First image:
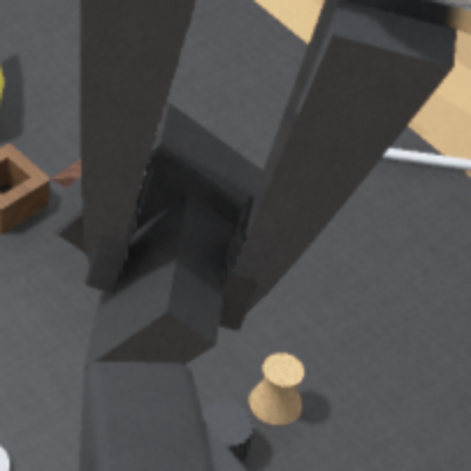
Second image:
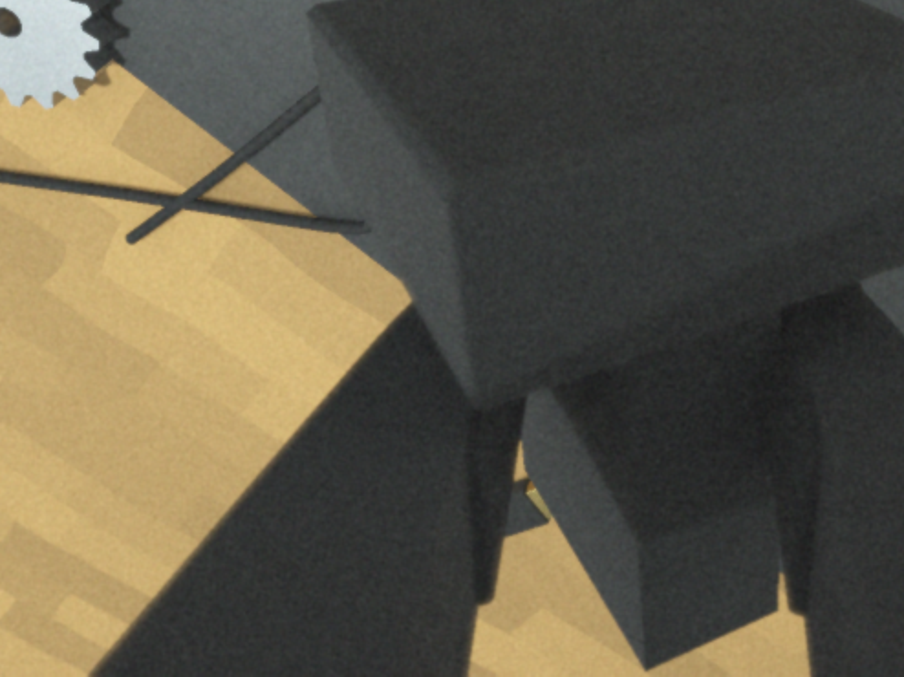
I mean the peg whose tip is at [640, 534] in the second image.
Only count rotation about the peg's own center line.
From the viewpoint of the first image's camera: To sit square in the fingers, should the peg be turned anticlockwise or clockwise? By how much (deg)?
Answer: 28° anticlockwise
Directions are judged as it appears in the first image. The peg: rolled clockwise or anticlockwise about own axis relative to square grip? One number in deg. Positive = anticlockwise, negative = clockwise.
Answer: -28
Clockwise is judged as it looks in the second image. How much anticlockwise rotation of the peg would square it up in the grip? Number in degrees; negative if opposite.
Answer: -28
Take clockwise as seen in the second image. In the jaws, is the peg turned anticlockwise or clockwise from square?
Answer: Anticlockwise
